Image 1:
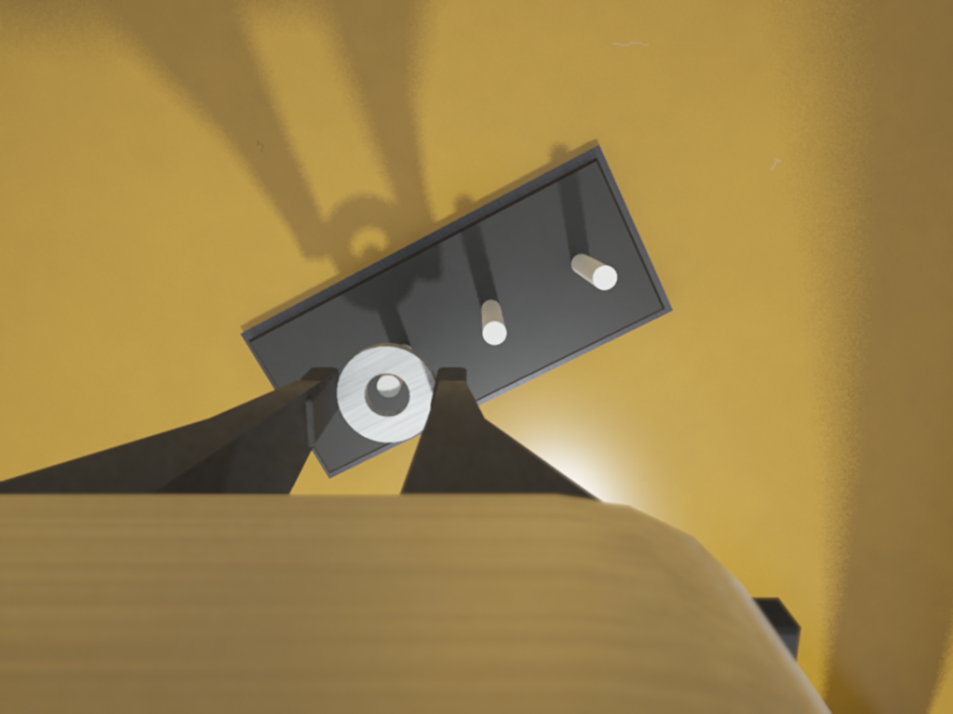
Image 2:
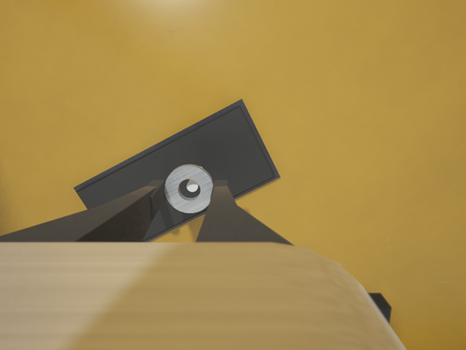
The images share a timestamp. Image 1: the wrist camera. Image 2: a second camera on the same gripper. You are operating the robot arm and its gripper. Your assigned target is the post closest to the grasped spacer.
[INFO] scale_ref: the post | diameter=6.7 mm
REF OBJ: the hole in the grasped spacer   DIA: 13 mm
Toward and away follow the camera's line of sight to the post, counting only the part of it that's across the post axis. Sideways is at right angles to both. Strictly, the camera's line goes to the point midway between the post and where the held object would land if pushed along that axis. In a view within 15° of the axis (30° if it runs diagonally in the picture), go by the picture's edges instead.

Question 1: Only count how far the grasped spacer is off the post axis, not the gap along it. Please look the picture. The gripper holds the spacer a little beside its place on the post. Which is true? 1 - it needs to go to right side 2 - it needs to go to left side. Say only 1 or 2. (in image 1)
2

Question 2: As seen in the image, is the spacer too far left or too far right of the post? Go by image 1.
Too far right
